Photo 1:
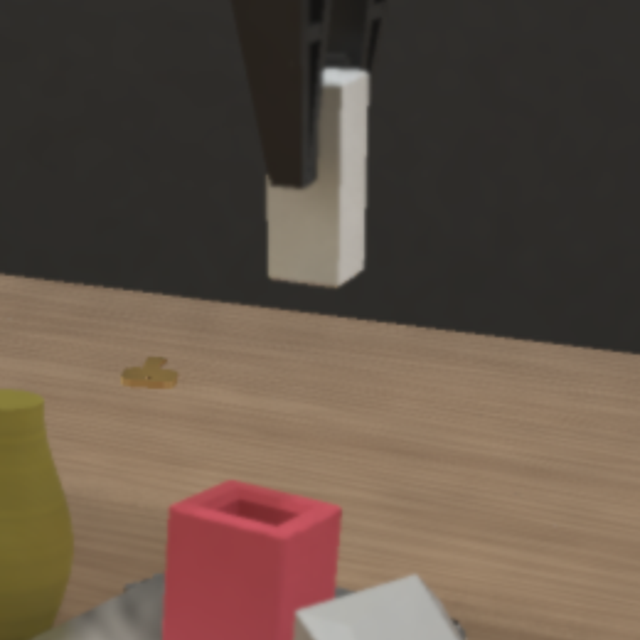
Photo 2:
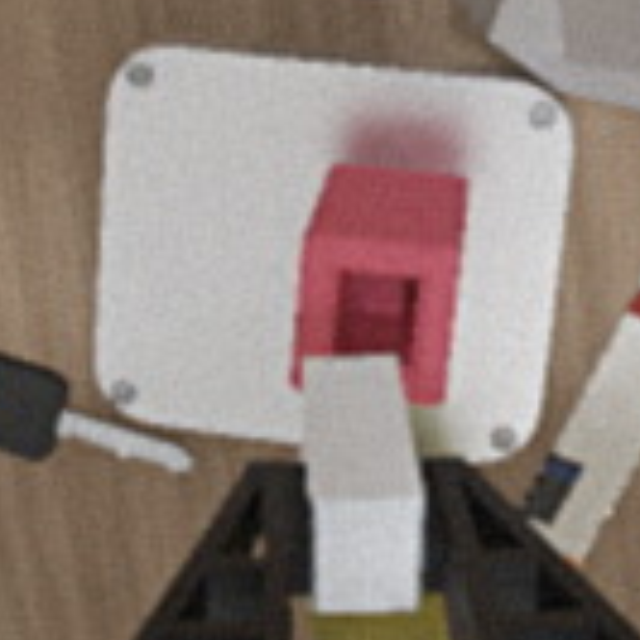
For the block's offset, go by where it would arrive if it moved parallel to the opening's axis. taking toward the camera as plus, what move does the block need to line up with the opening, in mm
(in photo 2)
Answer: -9.4 mm
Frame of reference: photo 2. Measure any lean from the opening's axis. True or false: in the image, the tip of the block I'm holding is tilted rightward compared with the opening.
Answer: False
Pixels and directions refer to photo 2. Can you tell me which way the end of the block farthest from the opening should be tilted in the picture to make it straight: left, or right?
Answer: Left
